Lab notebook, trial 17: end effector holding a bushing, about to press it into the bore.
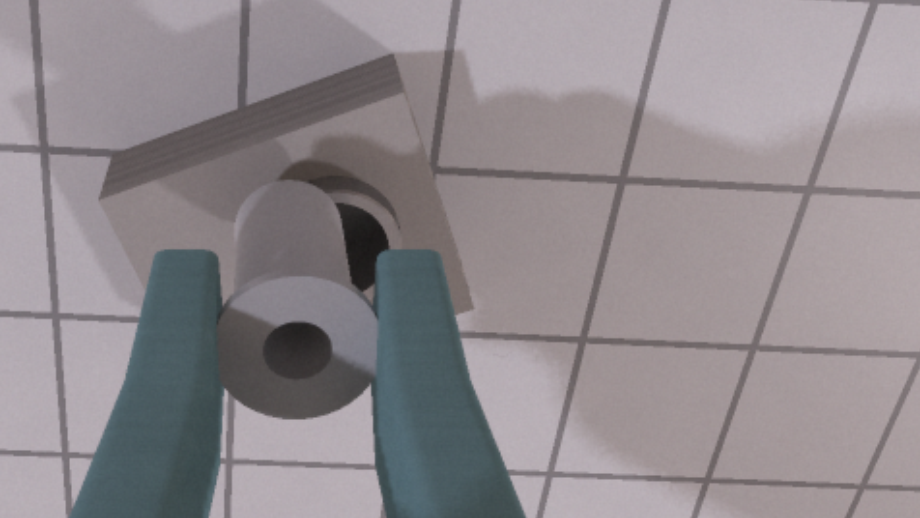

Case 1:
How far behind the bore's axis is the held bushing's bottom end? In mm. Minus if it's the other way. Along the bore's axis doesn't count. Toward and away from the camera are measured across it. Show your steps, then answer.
Tip at (288, 229), bore at (334, 252)
Gap along the axis ≈ 3.5 mm
Pushed straight in, it lands at (288, 218)
Its miss has a component of 36.2 px toward the viewer
Scale that way ≈ 5.65 px/mm
Offset = 36.2 / 5.65 = 6.4 mm
=> -6.4
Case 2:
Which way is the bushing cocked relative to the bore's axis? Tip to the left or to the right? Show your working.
Tip at (288, 229)
30 mm back along its center line: (296, 335)
If it were straight, that would be at (289, 334)
The difference has a component of 6.6 px to the right
At about 7.62 px/mm, that's 6.6 / 7.62 = 0.9 mm
Its rear end leans asin(0.9 / 30) = 2° that way, so its tip points to the left
=> Left
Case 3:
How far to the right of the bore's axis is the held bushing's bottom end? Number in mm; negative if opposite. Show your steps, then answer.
Tip at (288, 229), bore at (334, 252)
Gap along the axis ≈ 3.5 mm
Pushed straight in, it lands at (288, 218)
Its miss has a component of 44.6 px to the left
Scale that way ≈ 6.35 px/mm
Offset = 44.6 / 6.35 = 7.0 mm
=> -7.0
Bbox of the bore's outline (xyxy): [279, 202, 389, 299]
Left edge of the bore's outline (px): (280, 255)
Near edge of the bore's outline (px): (332, 203)
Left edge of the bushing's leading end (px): (235, 232)
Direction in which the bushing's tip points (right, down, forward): [-0.04, -0.56, 0.83]
